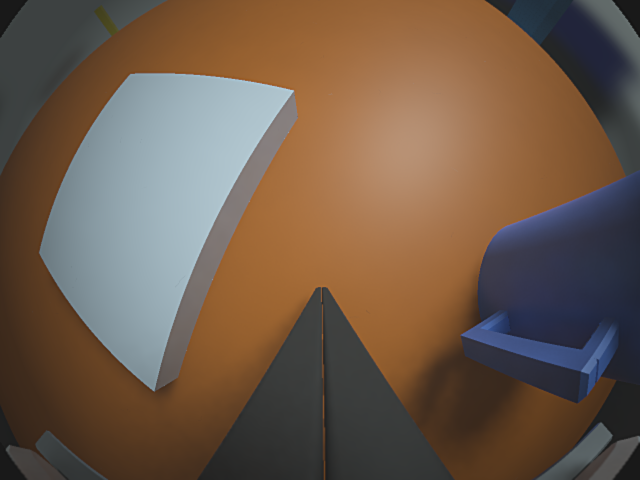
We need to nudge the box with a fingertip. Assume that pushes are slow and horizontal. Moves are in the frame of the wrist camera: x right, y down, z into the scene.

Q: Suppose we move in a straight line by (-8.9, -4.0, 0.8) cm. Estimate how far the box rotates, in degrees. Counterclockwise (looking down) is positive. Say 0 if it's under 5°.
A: 0

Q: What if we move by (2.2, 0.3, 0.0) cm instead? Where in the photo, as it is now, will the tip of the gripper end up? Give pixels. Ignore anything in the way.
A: (367, 296)

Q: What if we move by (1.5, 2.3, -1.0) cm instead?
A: (355, 343)

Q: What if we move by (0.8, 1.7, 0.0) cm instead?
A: (338, 325)
